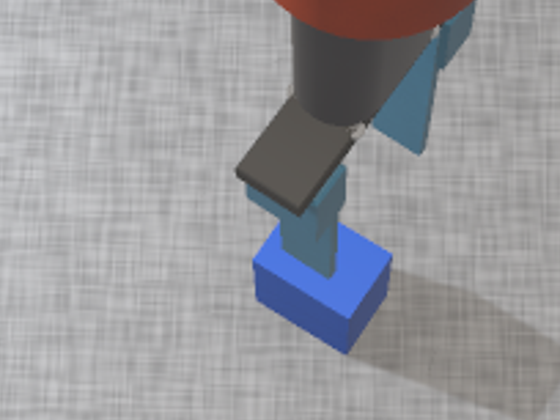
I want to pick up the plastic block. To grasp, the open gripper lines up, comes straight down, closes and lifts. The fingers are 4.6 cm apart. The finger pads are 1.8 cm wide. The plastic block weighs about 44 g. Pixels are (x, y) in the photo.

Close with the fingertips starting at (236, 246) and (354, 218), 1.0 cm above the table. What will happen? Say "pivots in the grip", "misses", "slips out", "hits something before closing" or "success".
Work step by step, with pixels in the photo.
Way in: clear.
The fingers overlap it by 3.2 cm from their tips.
They meet a corner or a slope.
That's too steep for friction to hold.
Answer: slips out
